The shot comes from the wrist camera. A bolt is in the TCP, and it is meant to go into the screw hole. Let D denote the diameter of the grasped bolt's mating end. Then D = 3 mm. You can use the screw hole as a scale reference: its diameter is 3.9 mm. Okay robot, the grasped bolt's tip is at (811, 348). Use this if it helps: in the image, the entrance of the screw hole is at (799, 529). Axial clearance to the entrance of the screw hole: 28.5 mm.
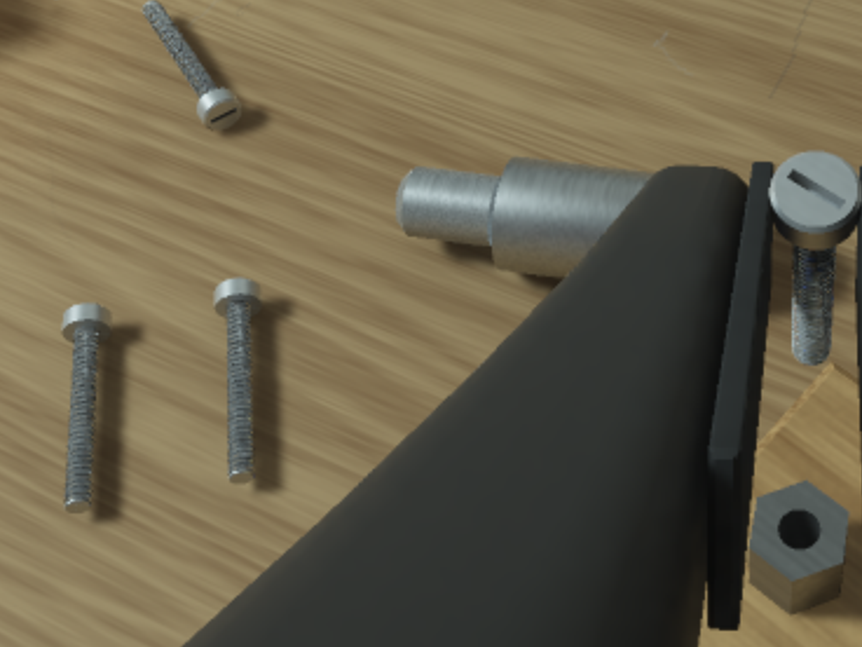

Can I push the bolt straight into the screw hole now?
Not yet. Tilt the bolt's back end 10 degrees away from the camera, pivoting on its lower end. Shift the bolt 1.7 mm toward the camera. Then slide it straight in.
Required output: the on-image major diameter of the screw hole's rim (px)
43 px
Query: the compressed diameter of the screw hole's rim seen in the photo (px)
40 px
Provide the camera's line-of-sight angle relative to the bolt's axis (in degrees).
21 degrees
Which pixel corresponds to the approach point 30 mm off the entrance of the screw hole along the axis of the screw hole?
(807, 356)
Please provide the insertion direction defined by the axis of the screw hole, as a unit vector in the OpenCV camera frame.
[0.03, 0.66, 0.75]
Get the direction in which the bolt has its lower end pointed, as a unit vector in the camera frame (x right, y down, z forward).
[0.05, 0.52, 0.85]
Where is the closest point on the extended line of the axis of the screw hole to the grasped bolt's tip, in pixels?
(807, 367)
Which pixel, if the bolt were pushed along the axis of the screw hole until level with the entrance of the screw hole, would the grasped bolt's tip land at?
(802, 512)
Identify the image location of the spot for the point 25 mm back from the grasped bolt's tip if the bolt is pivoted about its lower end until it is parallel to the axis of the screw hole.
(822, 143)
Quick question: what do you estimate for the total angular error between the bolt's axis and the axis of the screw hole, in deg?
10 degrees
